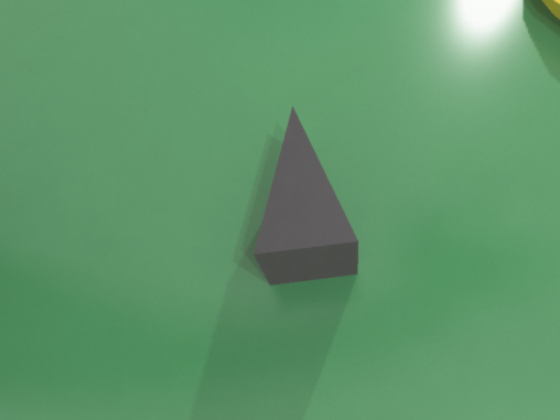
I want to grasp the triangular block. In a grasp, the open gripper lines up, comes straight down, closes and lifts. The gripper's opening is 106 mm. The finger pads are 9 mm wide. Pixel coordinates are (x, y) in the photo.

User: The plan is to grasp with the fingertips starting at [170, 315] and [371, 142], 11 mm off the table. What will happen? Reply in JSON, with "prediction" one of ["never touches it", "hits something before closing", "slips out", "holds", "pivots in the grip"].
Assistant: {"prediction": "holds"}
